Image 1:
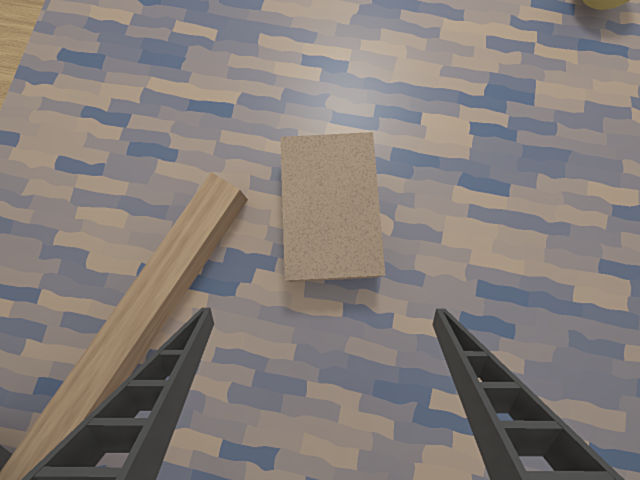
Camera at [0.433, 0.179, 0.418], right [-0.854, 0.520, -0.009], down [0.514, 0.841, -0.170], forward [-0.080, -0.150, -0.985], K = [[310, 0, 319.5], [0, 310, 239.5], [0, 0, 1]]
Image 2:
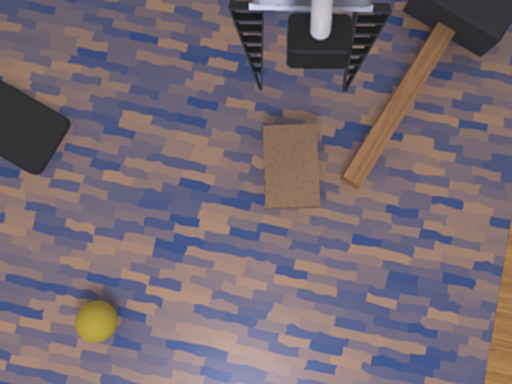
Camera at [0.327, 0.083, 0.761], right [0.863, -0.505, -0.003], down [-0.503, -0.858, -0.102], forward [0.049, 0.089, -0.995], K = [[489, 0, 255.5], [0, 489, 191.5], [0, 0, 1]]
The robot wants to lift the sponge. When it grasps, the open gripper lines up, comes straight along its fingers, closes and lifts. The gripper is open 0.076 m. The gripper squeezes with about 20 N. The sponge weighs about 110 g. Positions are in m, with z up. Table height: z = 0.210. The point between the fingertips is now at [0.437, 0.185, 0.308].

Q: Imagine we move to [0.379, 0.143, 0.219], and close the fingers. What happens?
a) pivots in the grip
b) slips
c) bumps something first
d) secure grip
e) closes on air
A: c

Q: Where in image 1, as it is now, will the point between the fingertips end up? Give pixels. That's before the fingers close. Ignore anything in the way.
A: [363, 202]

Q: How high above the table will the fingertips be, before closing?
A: 0.009 m

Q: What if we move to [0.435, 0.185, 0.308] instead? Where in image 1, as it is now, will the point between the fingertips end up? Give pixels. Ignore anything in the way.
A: [327, 313]

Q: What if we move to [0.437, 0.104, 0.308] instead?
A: [211, 128]

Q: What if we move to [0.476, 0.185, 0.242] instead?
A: [262, 345]

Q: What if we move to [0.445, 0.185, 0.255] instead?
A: [309, 317]

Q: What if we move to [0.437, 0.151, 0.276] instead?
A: [284, 245]

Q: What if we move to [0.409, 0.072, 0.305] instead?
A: [237, 38]
